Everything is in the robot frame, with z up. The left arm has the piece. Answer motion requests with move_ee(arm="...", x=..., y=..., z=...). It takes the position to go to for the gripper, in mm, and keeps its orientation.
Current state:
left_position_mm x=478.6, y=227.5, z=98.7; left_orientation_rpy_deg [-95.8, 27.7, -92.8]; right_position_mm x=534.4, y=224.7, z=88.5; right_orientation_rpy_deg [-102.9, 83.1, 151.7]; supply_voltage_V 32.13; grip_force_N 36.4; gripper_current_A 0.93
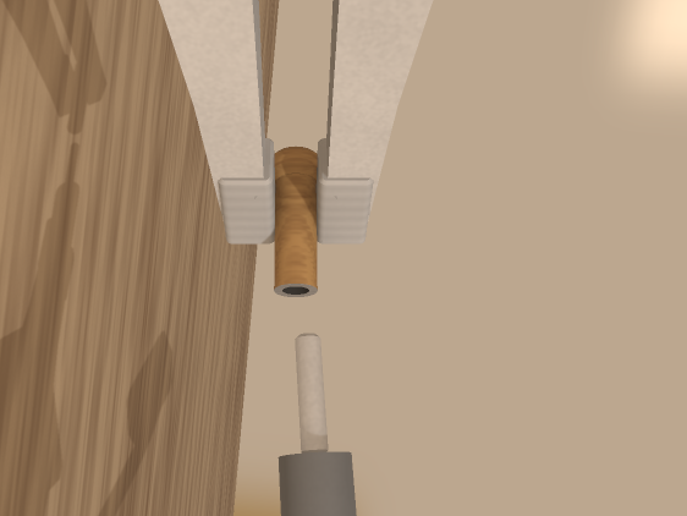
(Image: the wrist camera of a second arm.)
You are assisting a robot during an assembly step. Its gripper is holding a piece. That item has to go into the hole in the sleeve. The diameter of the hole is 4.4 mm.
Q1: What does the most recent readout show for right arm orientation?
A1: [-102.9, 83.1, 151.7]

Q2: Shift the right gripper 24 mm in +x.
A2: move_ee(arm="right", x=558.4, y=224.7, z=88.5)
